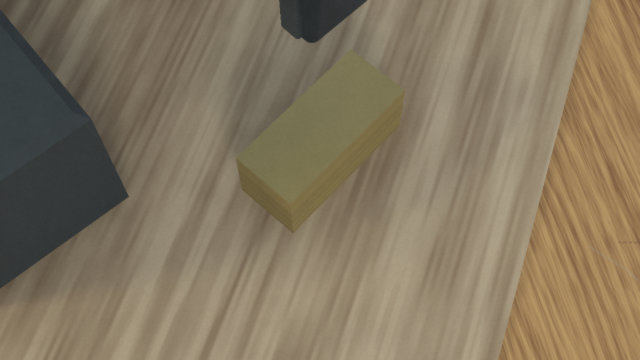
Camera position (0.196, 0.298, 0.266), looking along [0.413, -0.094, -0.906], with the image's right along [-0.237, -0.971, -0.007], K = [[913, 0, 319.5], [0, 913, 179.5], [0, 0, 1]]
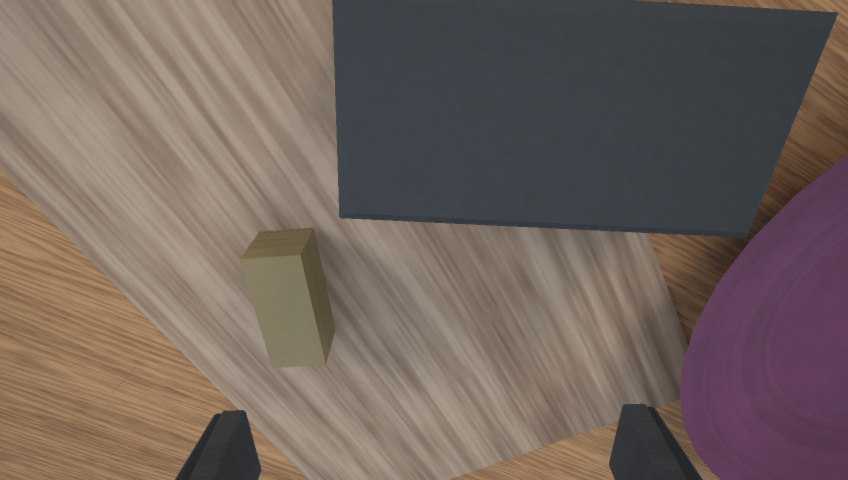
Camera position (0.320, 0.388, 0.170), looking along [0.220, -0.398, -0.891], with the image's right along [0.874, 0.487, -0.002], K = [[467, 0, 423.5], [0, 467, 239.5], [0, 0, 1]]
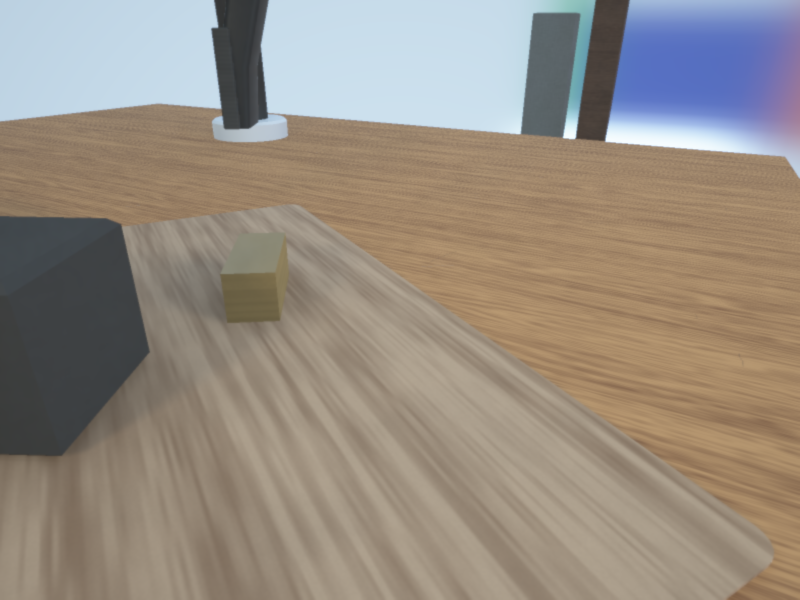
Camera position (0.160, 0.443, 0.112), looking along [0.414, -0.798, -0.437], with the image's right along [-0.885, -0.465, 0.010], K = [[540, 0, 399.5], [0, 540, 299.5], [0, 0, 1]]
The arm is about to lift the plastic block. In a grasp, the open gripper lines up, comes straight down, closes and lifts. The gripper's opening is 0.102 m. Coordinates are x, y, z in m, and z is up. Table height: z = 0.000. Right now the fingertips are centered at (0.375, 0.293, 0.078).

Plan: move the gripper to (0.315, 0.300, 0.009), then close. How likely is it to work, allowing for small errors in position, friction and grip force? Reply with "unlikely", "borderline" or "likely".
likely

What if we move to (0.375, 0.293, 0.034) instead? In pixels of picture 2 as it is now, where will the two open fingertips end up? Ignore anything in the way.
(293, 340) and (571, 335)
